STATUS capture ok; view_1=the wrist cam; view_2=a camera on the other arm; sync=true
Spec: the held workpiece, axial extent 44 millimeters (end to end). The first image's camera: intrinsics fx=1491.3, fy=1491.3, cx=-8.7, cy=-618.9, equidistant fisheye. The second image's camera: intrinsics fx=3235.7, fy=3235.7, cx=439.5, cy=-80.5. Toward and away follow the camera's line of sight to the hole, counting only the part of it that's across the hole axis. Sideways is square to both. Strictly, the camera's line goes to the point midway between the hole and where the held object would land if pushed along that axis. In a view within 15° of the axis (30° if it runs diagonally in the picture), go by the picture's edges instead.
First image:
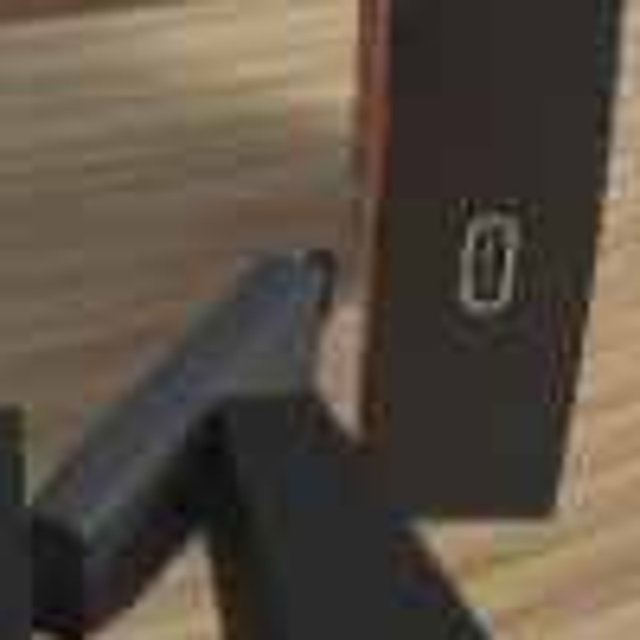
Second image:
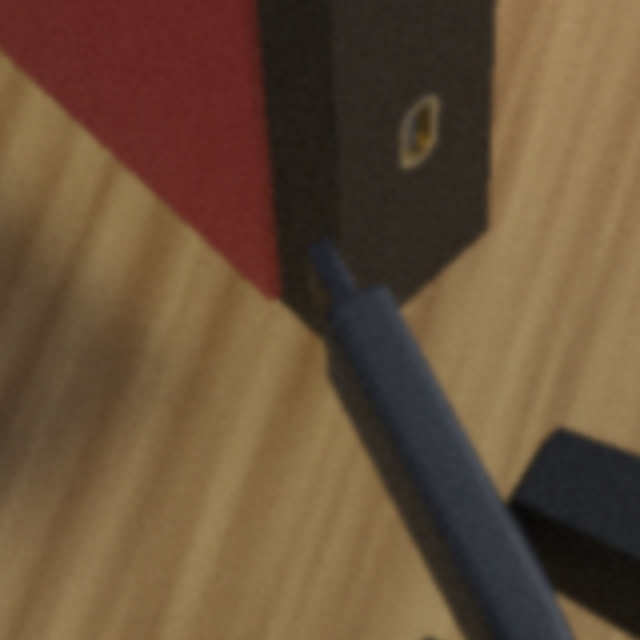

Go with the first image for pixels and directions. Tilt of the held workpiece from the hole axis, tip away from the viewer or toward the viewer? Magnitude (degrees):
2° away
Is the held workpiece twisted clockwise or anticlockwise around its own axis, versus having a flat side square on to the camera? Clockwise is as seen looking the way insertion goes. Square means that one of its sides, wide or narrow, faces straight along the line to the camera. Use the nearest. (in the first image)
Anticlockwise
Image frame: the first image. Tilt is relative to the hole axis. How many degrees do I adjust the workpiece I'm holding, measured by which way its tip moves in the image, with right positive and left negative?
-19°
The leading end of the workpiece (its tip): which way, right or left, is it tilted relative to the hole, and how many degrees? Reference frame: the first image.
Right, 19°
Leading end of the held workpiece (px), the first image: (321, 284)
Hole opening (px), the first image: (488, 264)
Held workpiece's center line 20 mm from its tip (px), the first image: (222, 401)
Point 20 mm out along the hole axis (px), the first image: (498, 393)
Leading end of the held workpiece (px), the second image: (319, 262)
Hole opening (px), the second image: (418, 132)
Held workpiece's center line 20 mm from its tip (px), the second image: (423, 458)
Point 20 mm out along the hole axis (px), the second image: (587, 280)
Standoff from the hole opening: 2.6 mm
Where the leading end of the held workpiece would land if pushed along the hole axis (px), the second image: (297, 242)
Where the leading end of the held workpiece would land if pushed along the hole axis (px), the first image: (323, 269)
